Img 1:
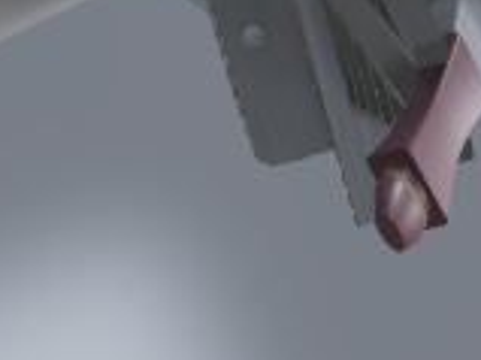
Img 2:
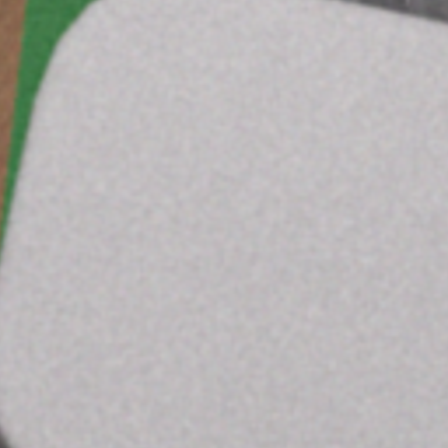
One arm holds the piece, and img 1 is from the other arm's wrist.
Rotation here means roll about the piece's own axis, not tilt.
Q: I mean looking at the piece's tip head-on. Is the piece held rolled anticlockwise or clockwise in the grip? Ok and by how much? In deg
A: anticlockwise, 11°
